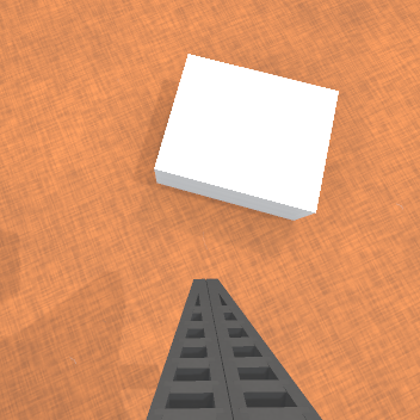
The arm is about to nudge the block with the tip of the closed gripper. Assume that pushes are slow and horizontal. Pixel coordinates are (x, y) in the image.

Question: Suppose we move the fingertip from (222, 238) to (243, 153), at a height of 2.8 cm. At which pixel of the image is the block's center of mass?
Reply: (242, 139)

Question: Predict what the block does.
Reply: It slides along with almost no turn.
